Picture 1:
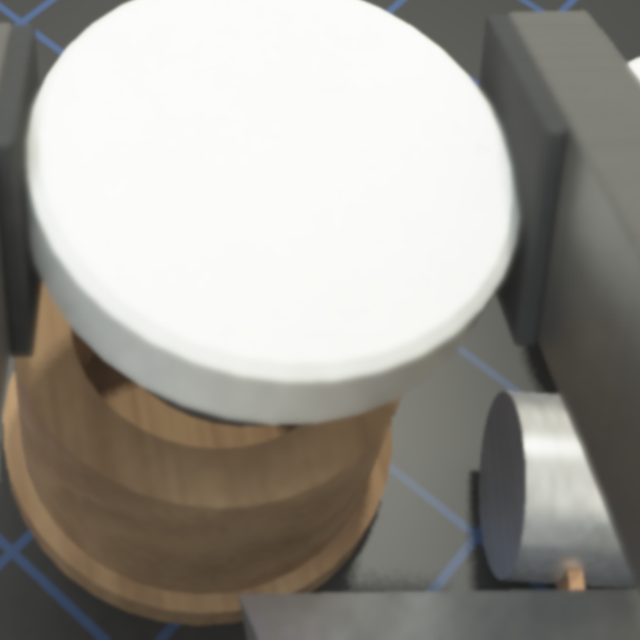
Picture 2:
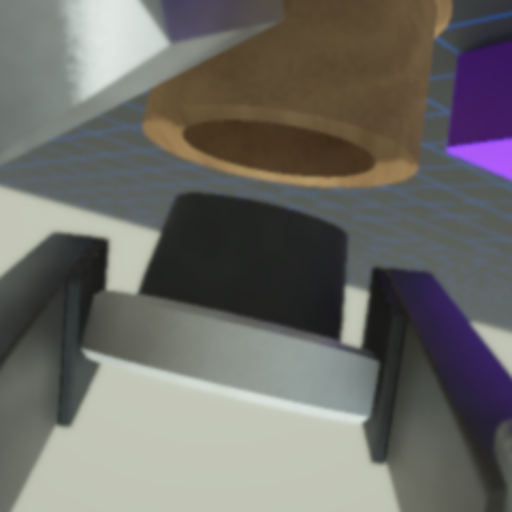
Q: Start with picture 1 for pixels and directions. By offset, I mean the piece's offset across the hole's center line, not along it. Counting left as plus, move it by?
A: 1.9 mm

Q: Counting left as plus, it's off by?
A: -1.9 mm

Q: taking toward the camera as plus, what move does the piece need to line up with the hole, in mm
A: -4.9 mm

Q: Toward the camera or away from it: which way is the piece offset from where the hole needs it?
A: Toward

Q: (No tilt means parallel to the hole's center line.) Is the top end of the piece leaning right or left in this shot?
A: Right.

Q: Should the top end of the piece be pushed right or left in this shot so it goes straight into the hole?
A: Left.
